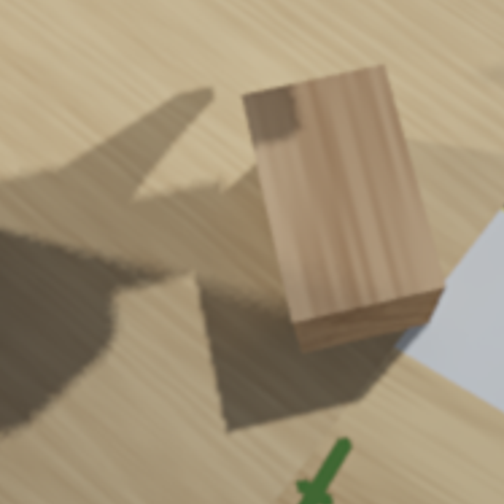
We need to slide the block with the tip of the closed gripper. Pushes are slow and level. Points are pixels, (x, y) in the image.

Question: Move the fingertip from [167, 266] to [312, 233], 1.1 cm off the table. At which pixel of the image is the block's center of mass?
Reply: [341, 216]

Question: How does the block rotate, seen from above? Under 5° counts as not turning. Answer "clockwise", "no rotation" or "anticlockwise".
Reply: no rotation
